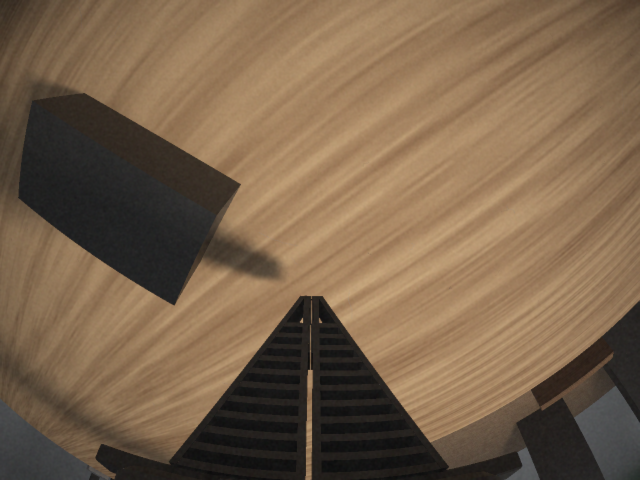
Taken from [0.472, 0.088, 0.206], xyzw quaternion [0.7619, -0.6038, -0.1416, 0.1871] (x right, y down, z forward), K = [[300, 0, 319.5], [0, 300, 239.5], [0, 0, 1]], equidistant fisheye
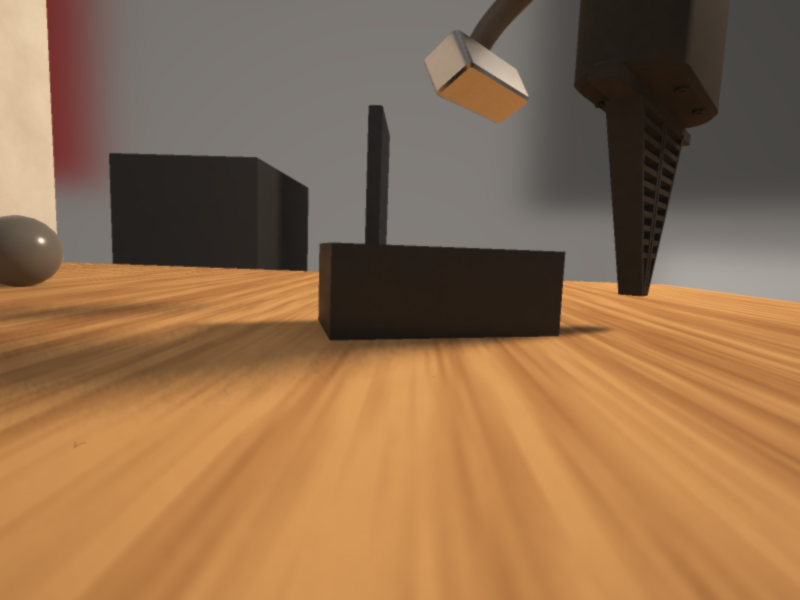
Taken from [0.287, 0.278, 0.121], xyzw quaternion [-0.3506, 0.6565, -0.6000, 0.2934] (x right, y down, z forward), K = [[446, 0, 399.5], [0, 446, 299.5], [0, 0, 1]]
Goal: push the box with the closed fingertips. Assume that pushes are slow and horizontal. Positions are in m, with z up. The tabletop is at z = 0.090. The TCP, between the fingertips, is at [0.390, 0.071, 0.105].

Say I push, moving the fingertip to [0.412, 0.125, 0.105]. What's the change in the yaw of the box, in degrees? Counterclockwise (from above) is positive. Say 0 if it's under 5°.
0

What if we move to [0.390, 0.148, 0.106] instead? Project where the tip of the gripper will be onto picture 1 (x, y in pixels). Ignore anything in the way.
[145, 269]

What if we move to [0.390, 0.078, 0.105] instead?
[296, 302]

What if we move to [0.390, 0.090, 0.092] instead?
[271, 279]
